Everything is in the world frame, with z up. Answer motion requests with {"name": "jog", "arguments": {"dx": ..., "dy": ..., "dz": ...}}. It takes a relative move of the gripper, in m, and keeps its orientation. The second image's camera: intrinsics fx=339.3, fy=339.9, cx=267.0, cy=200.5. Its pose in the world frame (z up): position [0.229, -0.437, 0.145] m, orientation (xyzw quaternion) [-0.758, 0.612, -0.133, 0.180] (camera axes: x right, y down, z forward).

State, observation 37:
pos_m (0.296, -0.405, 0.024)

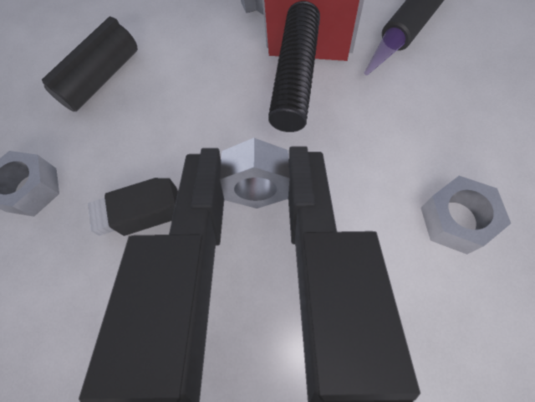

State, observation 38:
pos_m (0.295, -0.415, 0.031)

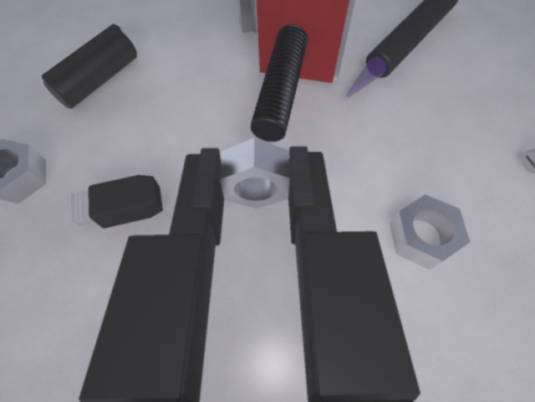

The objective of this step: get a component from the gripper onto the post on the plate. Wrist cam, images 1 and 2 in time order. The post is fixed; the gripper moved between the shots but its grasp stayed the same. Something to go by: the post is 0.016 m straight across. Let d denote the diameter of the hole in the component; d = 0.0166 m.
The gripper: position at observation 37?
(0.296, -0.405, 0.024)
